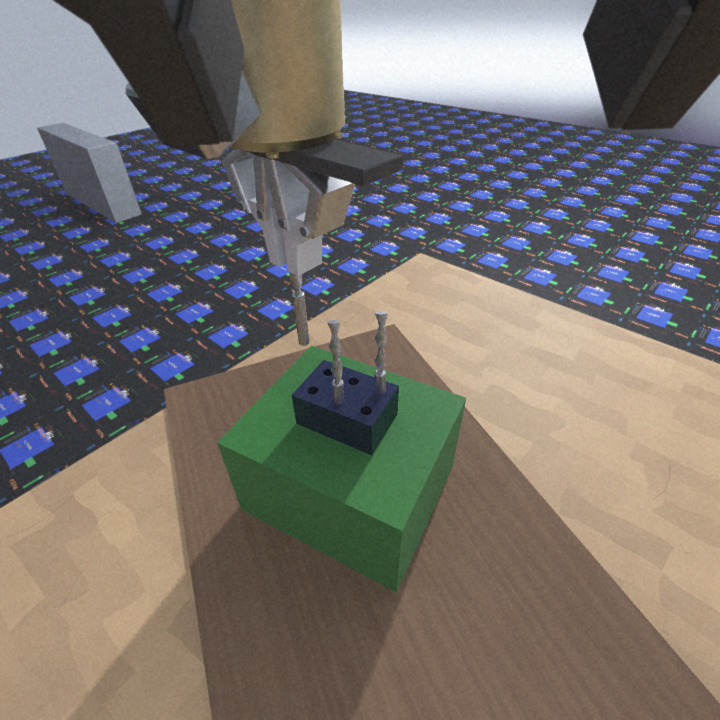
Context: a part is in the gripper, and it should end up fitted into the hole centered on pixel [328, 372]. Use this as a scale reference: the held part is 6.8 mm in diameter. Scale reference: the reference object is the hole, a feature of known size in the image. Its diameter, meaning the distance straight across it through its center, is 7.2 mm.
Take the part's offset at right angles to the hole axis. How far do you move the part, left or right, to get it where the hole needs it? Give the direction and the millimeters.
13.3 mm right
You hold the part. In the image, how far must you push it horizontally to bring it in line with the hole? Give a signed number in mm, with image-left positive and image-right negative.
-13.3 mm
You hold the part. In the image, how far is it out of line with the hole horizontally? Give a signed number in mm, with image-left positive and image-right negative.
+13.3 mm
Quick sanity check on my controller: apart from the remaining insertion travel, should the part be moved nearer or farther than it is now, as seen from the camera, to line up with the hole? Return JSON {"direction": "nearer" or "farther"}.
{"direction": "farther"}
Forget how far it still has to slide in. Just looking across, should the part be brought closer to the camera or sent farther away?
farther away
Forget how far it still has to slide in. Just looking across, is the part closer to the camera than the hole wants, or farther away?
closer
